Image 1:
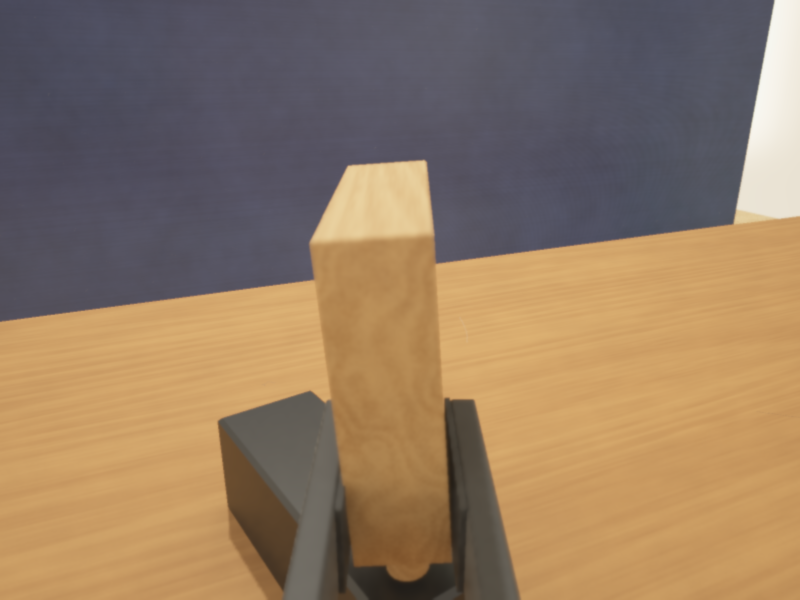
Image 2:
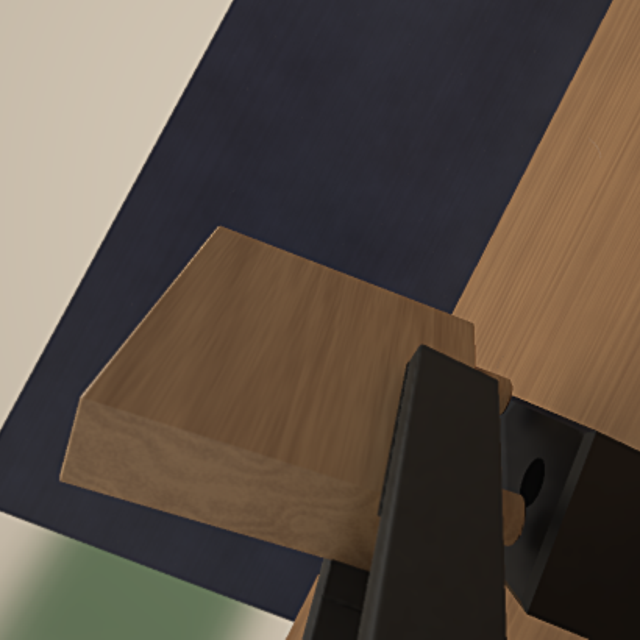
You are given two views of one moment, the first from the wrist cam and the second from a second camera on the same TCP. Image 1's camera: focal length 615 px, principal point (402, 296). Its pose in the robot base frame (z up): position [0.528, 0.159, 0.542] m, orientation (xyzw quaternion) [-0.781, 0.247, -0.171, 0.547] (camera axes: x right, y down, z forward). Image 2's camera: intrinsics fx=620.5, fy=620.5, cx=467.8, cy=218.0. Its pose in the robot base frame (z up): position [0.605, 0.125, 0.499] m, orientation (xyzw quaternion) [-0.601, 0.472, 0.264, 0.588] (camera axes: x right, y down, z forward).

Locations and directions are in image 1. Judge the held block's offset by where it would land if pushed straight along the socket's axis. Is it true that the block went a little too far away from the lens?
No

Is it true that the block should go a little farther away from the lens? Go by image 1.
Yes

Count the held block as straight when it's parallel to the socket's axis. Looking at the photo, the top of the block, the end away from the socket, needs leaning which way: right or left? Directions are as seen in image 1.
right

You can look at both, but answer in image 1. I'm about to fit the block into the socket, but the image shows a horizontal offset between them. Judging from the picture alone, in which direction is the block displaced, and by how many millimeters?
Right, 7.0 mm.

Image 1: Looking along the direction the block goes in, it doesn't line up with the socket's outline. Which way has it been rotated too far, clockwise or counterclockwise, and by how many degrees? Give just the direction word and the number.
clockwise 36

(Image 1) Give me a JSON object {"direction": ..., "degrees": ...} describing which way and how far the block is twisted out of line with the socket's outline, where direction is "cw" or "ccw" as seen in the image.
{"direction": "cw", "degrees": 36}

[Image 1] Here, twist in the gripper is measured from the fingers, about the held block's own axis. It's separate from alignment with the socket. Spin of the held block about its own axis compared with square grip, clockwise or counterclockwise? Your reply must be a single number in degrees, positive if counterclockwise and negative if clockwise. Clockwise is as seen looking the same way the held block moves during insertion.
-1

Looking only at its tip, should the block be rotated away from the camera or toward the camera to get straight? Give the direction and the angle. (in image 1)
Toward the camera, 3°

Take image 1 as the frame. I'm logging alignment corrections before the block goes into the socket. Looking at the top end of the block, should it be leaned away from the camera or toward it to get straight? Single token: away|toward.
away
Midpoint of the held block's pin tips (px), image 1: (408, 509)
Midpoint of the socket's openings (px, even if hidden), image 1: (379, 505)
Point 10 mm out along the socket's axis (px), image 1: (378, 471)
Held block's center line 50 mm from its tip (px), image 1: (391, 314)
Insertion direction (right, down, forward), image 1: [0.00, 0.94, 0.34]
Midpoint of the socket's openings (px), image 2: (505, 462)
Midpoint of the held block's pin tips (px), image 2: (510, 452)
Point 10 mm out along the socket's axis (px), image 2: (466, 444)
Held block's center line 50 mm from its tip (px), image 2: (281, 373)
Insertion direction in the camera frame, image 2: [0.87, 0.46, 0.17]
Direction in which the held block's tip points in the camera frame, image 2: [0.91, 0.38, 0.19]
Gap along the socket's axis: 3.3 mm
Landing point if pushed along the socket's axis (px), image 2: (523, 458)
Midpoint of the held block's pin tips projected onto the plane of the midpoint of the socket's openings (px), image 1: (408, 520)

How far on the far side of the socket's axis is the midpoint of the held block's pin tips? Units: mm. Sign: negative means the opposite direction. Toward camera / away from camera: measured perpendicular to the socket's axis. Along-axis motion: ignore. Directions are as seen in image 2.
-8.5

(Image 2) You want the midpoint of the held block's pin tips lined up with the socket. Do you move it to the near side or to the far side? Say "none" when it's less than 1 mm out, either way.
Far side
